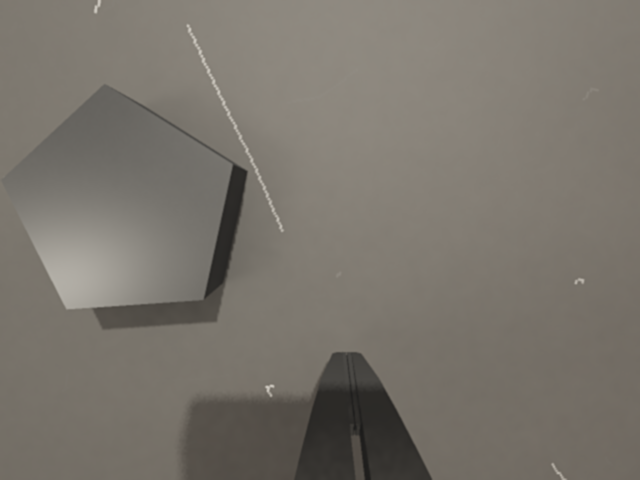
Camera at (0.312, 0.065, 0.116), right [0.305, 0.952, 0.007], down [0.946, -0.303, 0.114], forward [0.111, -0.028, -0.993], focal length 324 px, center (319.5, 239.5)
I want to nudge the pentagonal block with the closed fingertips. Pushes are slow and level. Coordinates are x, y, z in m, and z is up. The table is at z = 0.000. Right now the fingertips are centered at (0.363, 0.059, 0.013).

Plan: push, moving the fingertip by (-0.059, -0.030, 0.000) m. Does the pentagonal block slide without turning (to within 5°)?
No

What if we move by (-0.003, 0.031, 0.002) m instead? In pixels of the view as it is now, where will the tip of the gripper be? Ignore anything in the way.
(433, 324)

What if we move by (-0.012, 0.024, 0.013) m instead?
(415, 314)
